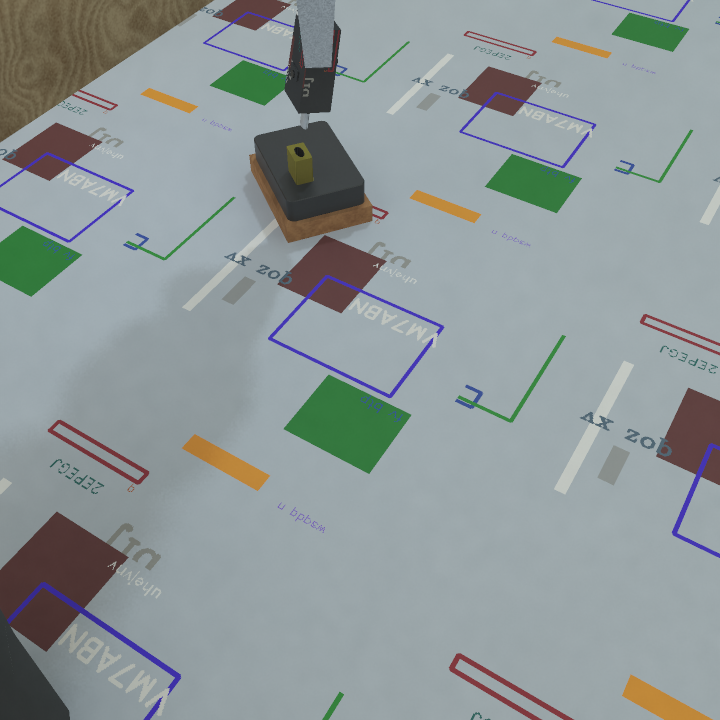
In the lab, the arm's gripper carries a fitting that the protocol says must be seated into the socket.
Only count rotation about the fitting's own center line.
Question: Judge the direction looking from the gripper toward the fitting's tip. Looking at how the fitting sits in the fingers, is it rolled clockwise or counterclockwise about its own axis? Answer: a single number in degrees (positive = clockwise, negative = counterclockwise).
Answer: -16.7

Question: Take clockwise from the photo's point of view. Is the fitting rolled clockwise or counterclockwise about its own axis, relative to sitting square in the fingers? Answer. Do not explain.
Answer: counterclockwise
